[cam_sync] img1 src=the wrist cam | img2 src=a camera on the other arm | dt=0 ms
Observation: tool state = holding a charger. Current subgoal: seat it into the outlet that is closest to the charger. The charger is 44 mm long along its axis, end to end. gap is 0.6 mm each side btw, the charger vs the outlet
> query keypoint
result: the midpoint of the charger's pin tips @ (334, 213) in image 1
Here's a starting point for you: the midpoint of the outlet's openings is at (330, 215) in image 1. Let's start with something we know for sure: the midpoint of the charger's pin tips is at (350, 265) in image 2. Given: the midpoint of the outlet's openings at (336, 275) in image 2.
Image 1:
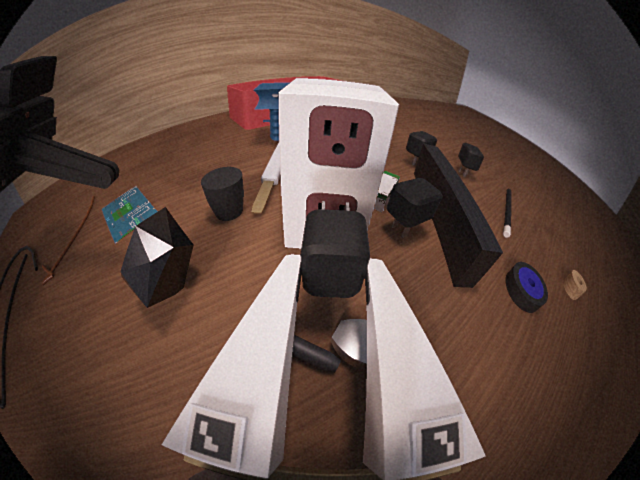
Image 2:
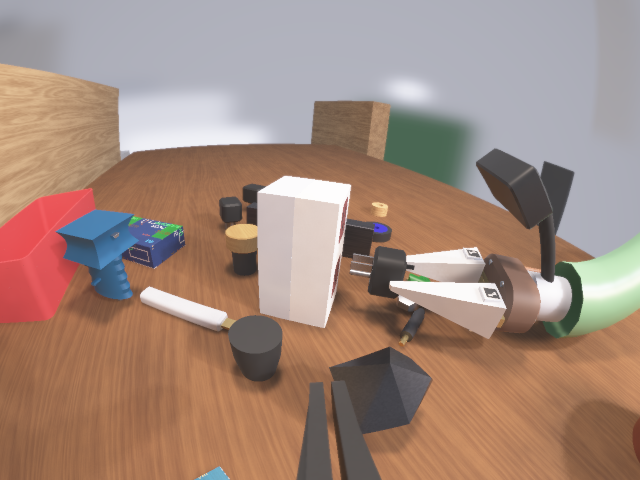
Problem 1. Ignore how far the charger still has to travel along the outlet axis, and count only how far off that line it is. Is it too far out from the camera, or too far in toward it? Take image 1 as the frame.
Too far in toward the camera, 11.0 mm.
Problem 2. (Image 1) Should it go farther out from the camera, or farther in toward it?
Farther out from the camera, 11.0 mm.
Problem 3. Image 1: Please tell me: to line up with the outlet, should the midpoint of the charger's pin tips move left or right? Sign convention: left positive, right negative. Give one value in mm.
2.5
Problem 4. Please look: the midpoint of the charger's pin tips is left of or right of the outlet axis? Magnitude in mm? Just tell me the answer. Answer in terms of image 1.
2.5 mm right
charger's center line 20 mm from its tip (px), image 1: (334, 239)
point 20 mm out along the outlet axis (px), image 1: (329, 238)
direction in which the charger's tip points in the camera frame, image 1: [0.06, -0.72, 0.69]
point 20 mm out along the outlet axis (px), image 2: (359, 280)
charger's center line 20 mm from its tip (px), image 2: (374, 270)
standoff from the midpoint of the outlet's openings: 11.0 mm
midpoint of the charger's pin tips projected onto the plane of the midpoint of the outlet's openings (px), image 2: (337, 263)
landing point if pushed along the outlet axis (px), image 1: (334, 201)
